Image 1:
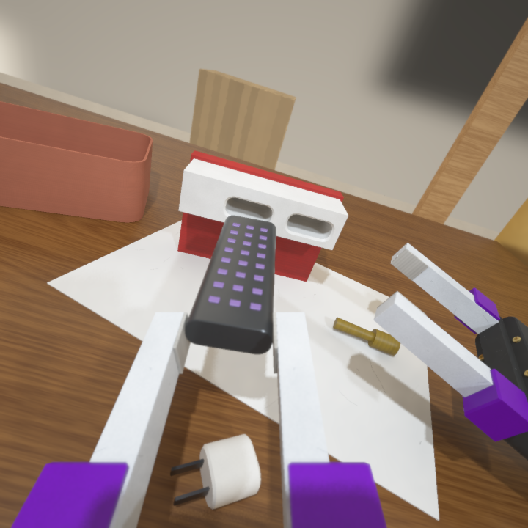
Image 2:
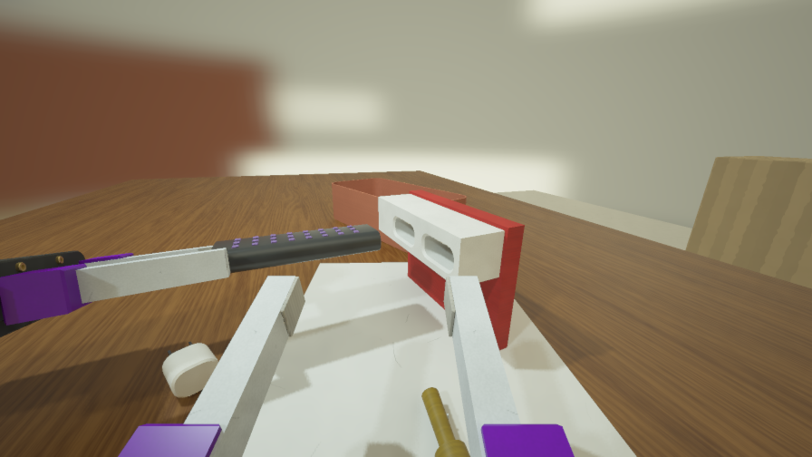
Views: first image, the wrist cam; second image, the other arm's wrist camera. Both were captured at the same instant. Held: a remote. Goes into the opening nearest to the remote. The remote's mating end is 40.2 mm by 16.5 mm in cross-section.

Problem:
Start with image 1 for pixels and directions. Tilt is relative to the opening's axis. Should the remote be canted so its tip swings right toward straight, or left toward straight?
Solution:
Left

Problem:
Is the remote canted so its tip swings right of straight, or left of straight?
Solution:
Right

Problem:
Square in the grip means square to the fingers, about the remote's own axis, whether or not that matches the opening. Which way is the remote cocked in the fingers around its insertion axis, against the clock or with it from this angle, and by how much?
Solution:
With the clock, 10°

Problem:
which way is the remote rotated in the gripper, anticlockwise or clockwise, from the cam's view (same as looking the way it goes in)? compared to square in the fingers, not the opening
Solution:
clockwise

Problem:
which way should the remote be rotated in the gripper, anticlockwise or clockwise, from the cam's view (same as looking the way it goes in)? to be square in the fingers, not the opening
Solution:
anticlockwise

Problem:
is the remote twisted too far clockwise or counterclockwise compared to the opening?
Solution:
counterclockwise

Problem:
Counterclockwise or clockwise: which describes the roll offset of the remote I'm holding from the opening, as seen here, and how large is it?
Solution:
Counterclockwise, 5°.

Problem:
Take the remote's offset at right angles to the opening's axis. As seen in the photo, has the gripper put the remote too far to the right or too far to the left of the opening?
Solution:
It has put it too far to the right.
